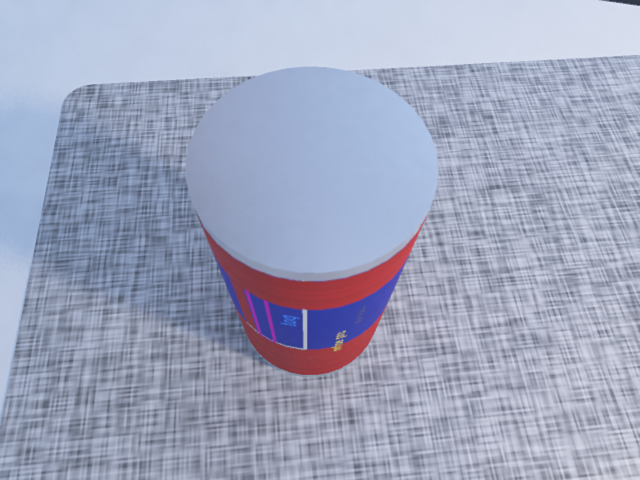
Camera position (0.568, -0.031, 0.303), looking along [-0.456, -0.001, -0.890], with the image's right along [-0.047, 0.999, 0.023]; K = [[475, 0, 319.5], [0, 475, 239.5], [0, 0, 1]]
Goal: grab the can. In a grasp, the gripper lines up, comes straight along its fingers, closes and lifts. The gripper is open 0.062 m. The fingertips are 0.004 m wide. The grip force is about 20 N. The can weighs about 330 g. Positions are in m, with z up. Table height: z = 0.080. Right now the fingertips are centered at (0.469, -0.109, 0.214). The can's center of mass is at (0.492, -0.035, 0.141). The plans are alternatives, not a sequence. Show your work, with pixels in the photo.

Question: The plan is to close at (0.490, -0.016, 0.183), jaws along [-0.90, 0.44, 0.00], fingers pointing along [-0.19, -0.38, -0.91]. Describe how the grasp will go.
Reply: Open fingertips: (325, 278) and (416, 125)
Their height above the table: 0.103 m
Way in: a finger hits the can at (359, 265).
Answer: A finger hits the can on the way in.

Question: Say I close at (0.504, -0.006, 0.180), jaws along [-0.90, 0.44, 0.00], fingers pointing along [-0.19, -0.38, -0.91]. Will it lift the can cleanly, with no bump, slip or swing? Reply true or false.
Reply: Open fingertips: (359, 332) and (447, 166)
Their height above the table: 0.100 m
Way in: clear.
The fingers overlap it by 0.009 m from their tips.
They only catch its edge, so the first finger pushes it aside.
Answer: false
